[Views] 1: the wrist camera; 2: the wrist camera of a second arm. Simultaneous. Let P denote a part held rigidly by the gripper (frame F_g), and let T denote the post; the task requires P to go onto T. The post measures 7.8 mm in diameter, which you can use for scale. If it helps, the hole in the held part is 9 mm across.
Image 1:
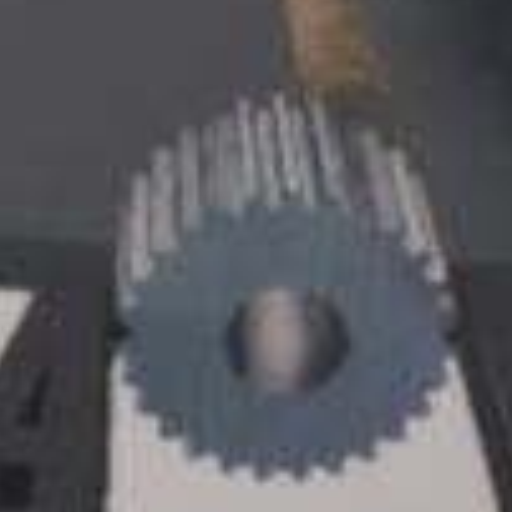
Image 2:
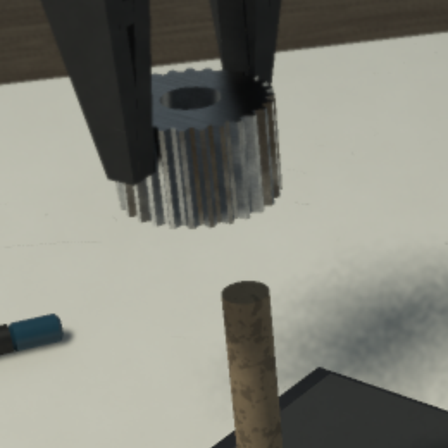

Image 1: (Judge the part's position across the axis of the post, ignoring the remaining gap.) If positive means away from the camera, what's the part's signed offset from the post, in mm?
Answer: -1.9 mm
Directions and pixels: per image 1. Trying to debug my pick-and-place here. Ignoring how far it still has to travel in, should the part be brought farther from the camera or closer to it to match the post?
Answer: Farther
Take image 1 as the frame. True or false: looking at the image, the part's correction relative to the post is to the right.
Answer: True
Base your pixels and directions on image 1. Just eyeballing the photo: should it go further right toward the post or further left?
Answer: It should go further right.
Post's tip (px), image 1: (351, 120)
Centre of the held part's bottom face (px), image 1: (273, 234)
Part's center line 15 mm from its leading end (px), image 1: (286, 339)
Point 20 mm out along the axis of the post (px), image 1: (377, 228)
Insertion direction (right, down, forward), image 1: [0.00, -0.34, 0.94]
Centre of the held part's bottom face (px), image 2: (200, 192)
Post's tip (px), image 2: (245, 292)
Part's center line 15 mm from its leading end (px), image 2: (191, 100)
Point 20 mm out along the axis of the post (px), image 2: (234, 180)
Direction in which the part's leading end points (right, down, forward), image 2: [0.00, 0.87, 0.49]
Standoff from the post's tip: 21.5 mm
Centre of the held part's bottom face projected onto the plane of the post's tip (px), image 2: (213, 315)
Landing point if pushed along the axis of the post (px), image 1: (259, 116)
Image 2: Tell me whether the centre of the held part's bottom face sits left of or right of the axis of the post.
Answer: Left
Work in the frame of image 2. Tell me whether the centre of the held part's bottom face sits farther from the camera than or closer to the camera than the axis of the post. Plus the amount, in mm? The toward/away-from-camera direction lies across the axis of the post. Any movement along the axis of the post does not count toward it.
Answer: Closer, 6.6 mm
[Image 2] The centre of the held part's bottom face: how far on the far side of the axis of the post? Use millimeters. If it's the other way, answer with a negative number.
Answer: -6.6
